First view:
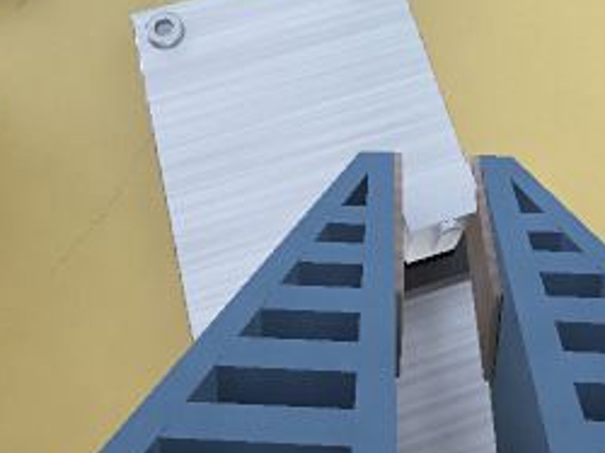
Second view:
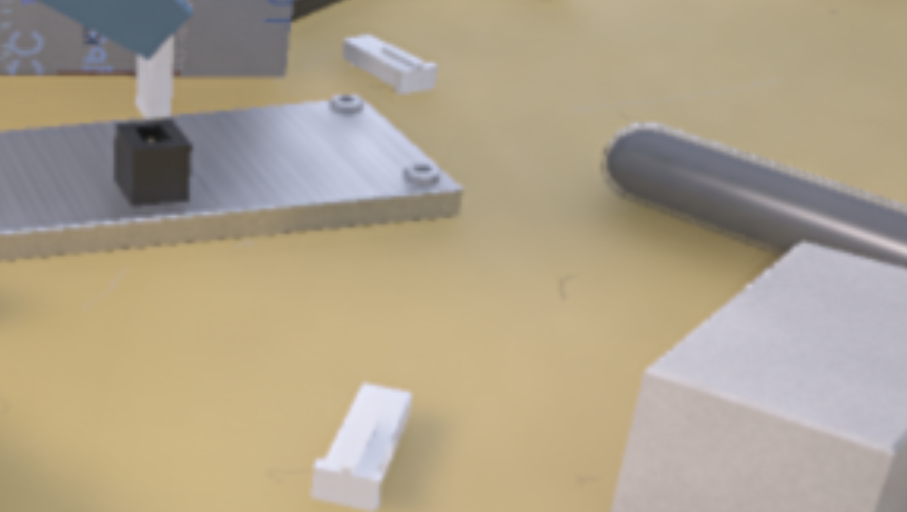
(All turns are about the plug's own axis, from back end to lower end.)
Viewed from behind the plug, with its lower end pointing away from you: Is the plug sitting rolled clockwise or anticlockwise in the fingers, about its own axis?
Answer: Anticlockwise
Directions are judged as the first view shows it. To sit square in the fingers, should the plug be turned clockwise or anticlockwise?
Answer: Clockwise
